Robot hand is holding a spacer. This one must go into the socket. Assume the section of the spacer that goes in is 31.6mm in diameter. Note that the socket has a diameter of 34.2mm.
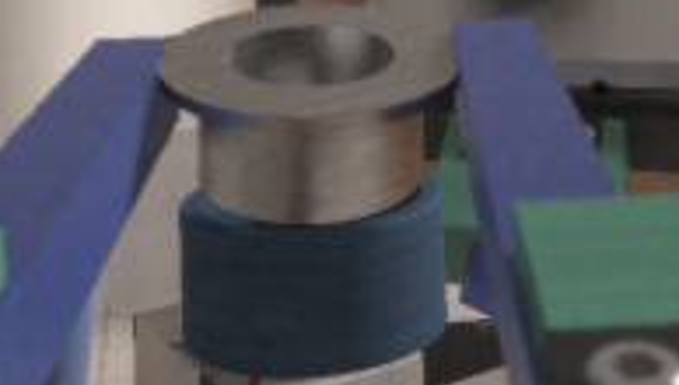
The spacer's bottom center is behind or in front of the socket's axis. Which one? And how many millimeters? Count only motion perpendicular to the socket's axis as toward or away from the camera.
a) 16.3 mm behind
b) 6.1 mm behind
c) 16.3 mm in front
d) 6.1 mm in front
c
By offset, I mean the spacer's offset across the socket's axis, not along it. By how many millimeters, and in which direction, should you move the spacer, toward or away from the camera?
16.3 mm away from the camera
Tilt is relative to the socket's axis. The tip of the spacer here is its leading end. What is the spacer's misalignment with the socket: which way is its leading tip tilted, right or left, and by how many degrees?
Left, 2 degrees
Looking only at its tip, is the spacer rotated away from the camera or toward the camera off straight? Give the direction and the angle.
Away from the camera, 11°
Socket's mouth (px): (311, 194)
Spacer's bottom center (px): (311, 168)
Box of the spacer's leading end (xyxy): [197, 121, 422, 223]
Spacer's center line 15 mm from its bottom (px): (311, 64)
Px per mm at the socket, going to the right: 6.5
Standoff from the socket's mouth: 7.9 mm
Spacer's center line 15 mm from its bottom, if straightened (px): (306, 59)
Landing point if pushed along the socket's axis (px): (313, 226)
